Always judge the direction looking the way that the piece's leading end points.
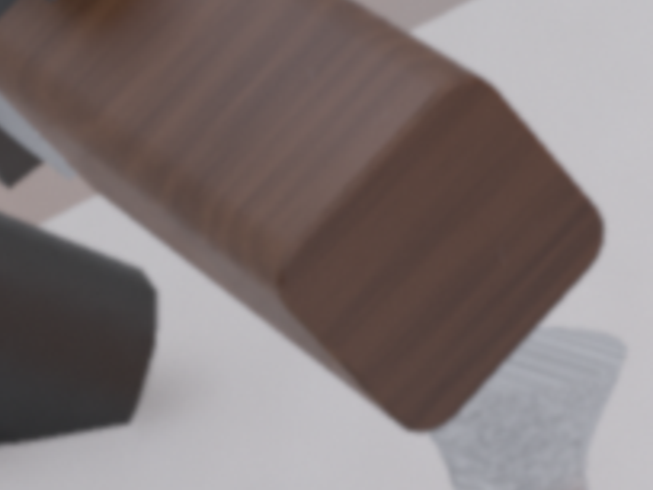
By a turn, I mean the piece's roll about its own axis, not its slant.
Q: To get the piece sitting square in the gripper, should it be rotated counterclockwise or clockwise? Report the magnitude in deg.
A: 9 deg counterclockwise
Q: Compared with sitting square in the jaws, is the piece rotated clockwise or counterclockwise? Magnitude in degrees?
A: 9 deg clockwise
